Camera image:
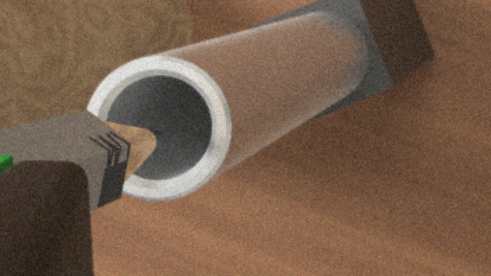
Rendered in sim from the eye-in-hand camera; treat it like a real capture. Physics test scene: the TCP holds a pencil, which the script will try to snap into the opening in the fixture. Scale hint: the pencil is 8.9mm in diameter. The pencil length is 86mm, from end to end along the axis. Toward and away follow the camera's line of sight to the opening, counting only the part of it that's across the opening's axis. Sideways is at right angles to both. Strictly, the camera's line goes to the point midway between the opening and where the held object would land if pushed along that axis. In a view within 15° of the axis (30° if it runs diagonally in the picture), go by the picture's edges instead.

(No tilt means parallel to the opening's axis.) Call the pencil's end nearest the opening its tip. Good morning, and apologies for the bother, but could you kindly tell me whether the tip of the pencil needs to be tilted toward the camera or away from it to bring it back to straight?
Toward
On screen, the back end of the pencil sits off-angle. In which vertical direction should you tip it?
Down
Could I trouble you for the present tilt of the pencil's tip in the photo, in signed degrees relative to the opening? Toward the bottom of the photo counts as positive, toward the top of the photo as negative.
+2°
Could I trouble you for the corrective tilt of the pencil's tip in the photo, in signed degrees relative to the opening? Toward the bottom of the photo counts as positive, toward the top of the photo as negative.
-2°
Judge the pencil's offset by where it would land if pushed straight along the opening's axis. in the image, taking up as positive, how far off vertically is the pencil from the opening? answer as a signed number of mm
-0.8 mm
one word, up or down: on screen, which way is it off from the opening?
down
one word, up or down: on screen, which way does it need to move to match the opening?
up
